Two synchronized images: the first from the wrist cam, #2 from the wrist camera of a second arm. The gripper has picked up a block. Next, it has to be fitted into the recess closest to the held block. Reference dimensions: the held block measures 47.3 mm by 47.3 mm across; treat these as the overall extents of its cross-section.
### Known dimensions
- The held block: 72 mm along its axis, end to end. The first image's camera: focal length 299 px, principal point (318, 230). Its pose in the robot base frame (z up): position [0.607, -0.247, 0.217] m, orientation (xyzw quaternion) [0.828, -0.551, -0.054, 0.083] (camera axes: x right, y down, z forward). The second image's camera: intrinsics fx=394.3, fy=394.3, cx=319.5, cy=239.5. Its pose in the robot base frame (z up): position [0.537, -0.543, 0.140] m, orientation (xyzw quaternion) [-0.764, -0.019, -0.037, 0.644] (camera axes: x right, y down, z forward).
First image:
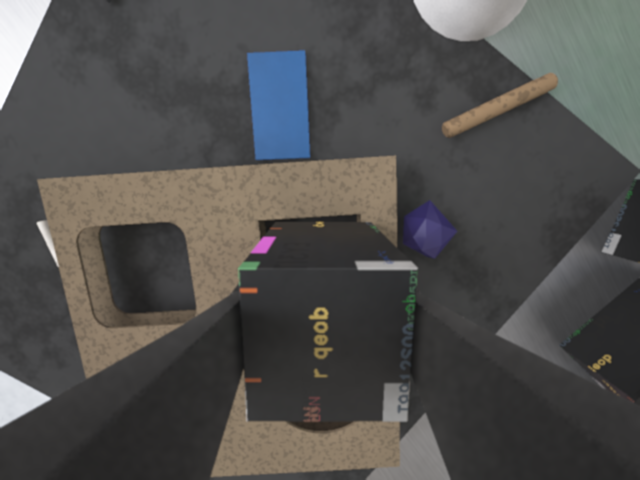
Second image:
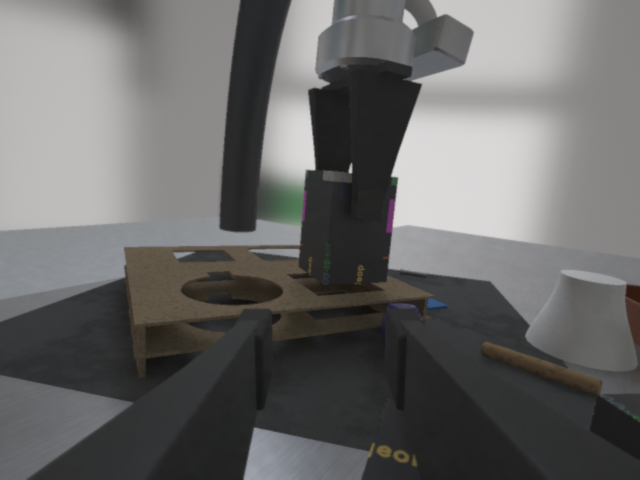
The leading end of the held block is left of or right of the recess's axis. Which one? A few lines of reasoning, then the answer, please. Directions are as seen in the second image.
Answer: Tip at (340, 274), recess at (334, 281)
Gap along the axis ≈ 7.1 mm
Pushed straight in, it lands at (339, 283)
Its miss has a component of 5.8 px right
Scale that way ≈ 1.38 px/mm
Offset = 5.8 / 1.38 = 4.2 mm
Answer: right

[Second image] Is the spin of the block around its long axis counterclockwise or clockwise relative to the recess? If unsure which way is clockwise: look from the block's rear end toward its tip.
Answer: clockwise

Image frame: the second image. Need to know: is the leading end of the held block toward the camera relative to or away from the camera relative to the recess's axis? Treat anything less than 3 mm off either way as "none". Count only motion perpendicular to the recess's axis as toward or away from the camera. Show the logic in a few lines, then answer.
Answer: The second image: tip at (340, 274), recess at (334, 281)
The first image: tip at (323, 267), recess at (312, 266)
Let g be the gap along the axis, d the offset away from the second image's camera, and s the offset to the right in the second image
s ≈ 4.2 mm
In the second image it looks 5.8 mm out along the axis: 0.96 g + 0.27 d = 5.8
In the first image it looks 5.3 mm across the axis (right is positive): -0.91 d + 0.41 s = 5.3
Solving: g = 7.1 mm, d = -3.9 mm
Answer: toward
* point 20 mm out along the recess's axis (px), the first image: (312, 279)
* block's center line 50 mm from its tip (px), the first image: (325, 312)
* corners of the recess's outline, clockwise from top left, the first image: (258, 220), (361, 213), (364, 309), (268, 315)
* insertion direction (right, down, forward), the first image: [0.00, -0.20, 0.98]
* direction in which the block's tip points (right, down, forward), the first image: [0.00, -0.20, 0.98]
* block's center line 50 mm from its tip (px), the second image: (347, 205)
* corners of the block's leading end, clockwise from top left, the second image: (298, 267), (353, 265), (386, 282), (324, 285)
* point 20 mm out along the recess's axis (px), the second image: (336, 255)
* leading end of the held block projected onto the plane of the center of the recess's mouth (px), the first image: (322, 262)
